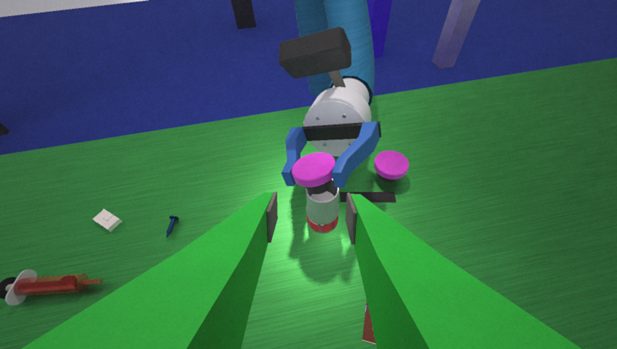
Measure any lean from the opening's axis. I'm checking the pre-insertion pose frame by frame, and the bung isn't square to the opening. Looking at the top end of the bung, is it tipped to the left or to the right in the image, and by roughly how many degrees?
To the left, about 12°

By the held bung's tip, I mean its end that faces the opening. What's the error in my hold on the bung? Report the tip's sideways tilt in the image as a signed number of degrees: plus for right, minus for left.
12°

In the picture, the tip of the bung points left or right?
right

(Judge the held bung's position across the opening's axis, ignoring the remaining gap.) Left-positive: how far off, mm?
3 mm

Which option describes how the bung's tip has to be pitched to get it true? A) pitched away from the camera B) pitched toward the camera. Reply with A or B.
A

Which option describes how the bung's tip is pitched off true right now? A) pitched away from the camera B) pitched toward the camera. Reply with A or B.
B

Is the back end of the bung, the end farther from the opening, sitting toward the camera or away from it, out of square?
Away from it
